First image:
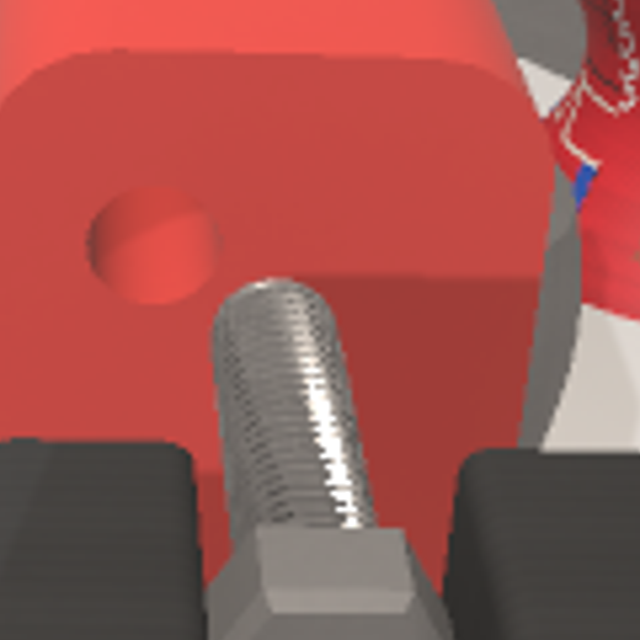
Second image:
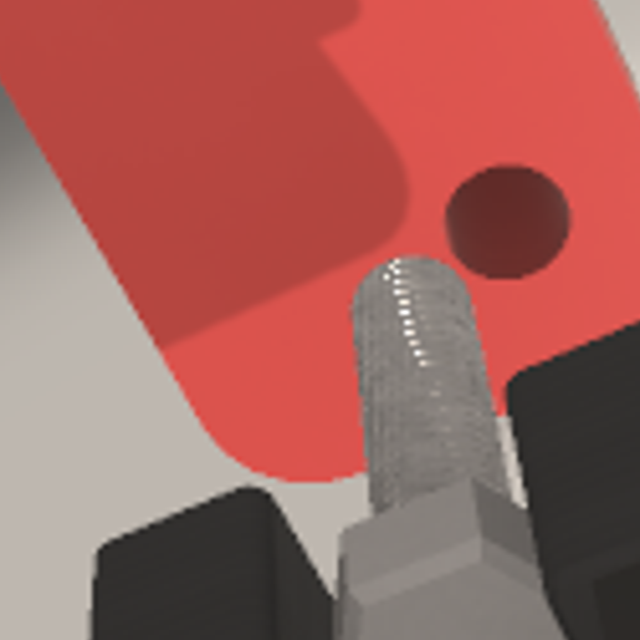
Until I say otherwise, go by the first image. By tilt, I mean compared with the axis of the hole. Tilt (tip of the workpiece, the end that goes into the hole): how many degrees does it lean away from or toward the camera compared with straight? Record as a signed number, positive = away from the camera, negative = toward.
2°
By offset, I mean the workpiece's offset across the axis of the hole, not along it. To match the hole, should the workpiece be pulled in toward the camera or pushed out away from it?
Pulled in
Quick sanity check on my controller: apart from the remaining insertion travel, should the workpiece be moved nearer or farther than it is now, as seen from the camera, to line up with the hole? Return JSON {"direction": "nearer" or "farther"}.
{"direction": "nearer"}
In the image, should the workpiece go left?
Yes
